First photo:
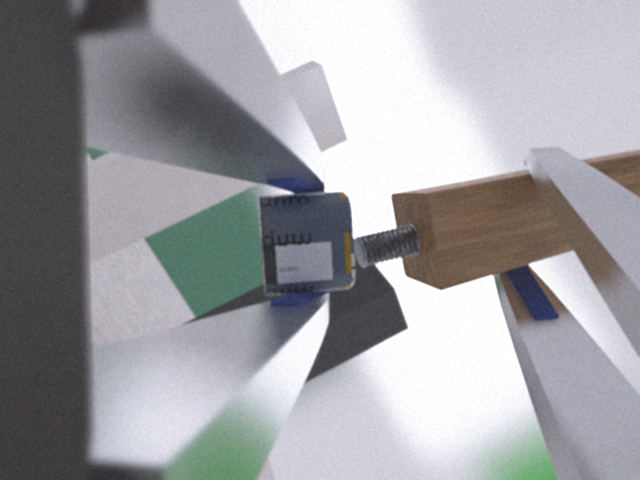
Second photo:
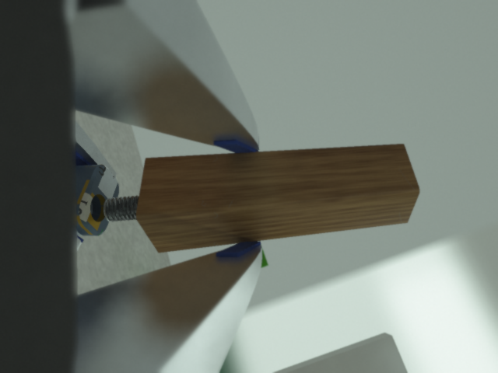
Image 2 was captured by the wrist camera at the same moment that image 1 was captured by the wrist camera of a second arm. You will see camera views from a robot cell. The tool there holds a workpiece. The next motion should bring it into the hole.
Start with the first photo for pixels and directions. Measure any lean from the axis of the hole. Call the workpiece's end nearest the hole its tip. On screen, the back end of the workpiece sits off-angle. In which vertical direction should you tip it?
Down

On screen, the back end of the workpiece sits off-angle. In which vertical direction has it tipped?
Up

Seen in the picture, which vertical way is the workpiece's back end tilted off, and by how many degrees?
Up, 9°

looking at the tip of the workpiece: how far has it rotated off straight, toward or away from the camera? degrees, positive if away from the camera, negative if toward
-4°

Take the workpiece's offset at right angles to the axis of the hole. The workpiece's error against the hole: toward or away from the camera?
Away

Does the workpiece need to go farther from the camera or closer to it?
Closer to the camera, by 2 mm.

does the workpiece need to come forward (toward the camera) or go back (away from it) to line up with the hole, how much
forward, 2 mm
